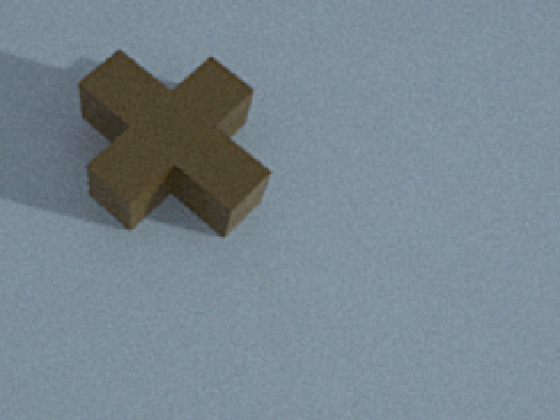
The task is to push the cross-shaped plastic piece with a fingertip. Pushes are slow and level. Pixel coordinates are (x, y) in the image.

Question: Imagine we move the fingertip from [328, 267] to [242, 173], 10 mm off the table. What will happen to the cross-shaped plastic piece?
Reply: It slides, and turns counterclockwise by about 5° (seen from above).
